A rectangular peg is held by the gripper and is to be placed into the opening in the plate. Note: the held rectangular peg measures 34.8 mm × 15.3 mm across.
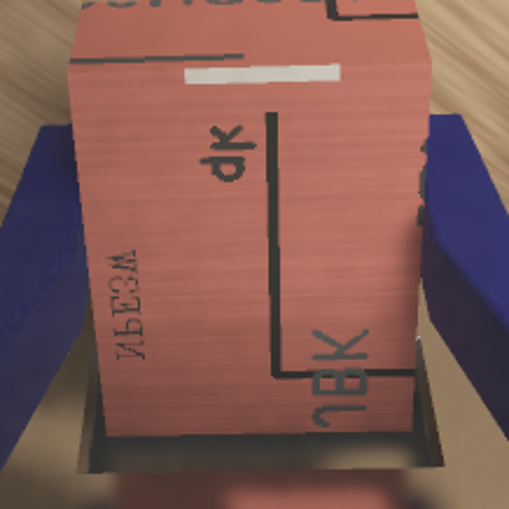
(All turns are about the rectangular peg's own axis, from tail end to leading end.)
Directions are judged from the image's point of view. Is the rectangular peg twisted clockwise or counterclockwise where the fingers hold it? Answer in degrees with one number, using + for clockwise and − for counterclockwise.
0
